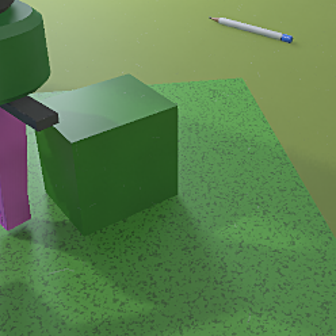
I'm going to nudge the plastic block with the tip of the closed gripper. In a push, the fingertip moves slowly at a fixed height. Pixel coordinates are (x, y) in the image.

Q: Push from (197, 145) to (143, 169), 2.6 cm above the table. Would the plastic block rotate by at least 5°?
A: Yes
